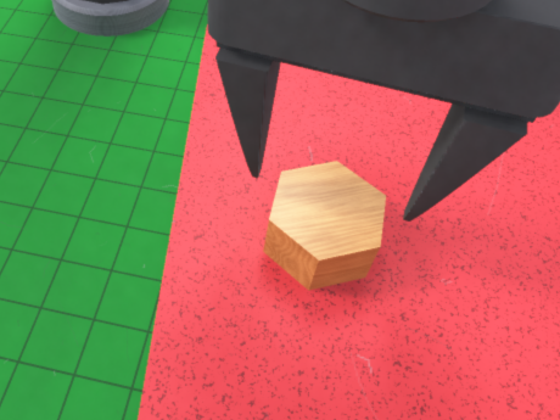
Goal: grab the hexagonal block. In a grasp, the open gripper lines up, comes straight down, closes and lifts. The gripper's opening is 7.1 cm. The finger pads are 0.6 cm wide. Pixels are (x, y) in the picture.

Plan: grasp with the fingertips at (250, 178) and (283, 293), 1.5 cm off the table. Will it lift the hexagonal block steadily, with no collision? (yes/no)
no
